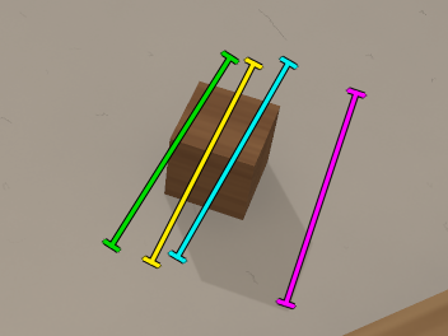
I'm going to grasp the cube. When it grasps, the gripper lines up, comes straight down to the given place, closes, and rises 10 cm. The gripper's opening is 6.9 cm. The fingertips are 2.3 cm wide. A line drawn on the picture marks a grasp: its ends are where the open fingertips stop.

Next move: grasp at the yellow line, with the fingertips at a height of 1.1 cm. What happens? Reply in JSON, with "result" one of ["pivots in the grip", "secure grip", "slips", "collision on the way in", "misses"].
{"result": "secure grip"}
